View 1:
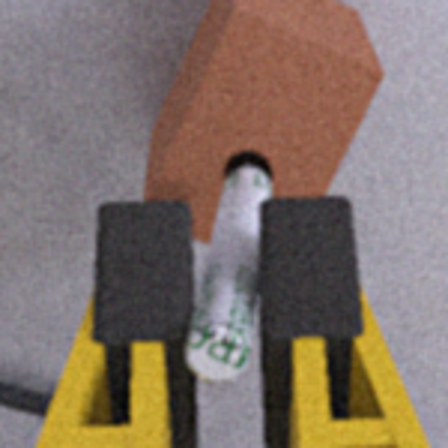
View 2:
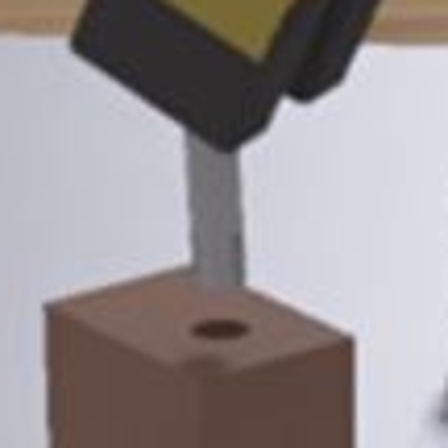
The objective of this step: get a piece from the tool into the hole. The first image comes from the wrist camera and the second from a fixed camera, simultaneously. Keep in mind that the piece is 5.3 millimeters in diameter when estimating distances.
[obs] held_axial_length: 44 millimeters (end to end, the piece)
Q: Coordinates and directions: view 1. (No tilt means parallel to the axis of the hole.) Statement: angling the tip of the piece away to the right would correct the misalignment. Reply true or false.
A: false

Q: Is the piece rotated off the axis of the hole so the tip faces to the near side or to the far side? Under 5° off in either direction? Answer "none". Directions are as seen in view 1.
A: none
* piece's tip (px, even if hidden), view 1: (248, 189)
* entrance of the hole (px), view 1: (247, 174)
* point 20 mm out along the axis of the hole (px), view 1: (252, 235)
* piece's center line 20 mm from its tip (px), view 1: (236, 254)
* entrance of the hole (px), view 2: (220, 329)
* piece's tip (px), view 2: (220, 283)
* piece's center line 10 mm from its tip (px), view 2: (214, 187)
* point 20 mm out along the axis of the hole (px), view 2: (215, 131)
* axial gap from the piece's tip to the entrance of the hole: 4.8 mm
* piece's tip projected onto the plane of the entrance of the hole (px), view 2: (221, 330)
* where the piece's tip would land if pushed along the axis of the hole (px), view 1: (247, 176)
